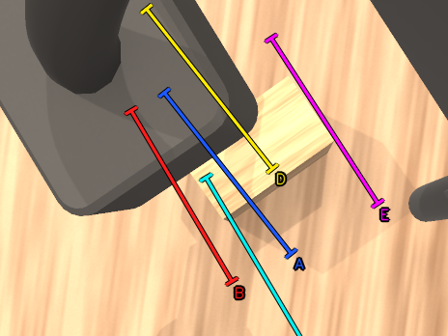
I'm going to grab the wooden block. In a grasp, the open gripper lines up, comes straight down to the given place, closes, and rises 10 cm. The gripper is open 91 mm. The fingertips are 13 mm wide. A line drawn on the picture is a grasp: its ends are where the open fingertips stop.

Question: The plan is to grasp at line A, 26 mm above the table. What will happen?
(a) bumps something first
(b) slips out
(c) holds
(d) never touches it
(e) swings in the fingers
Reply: c
